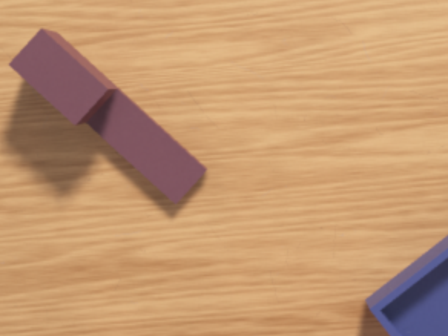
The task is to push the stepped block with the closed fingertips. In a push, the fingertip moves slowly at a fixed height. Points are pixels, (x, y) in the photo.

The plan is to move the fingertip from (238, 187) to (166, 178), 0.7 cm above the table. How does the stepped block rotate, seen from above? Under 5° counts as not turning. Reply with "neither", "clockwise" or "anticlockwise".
clockwise
